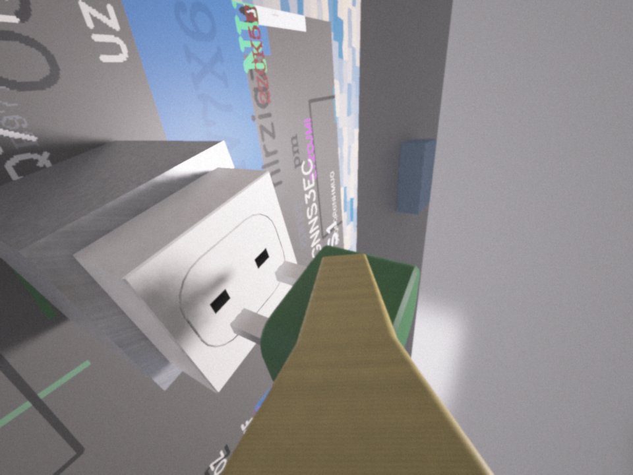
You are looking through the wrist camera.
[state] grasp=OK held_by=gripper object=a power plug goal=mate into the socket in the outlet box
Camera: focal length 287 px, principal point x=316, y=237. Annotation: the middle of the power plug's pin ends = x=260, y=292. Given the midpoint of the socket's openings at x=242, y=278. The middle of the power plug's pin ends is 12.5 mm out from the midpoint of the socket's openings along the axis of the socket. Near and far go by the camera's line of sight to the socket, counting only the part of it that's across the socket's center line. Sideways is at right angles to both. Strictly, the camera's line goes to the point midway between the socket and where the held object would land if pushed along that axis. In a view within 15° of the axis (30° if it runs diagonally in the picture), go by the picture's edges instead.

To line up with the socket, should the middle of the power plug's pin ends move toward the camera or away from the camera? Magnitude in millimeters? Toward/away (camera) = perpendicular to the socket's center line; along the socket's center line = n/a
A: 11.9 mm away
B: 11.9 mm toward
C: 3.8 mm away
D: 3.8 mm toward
C
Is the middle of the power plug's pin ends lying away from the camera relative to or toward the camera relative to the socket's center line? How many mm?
toward, 3.8 mm
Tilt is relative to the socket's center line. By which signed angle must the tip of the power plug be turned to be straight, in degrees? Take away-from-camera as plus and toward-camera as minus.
+4°
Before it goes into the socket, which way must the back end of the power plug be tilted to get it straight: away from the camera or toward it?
The back end must be tilted 4° toward the camera.
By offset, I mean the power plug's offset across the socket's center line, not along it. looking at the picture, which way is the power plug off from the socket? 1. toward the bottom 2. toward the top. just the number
1
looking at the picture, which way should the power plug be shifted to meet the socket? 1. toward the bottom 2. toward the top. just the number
2
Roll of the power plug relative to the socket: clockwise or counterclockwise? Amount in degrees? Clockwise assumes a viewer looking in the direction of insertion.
clockwise, 2°
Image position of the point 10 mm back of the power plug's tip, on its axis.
x=286, y=302
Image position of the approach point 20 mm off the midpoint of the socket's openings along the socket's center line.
x=288, y=293
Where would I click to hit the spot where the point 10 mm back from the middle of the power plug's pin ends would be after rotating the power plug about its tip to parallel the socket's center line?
x=285, y=301
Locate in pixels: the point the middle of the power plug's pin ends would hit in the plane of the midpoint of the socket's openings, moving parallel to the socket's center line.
x=232, y=283
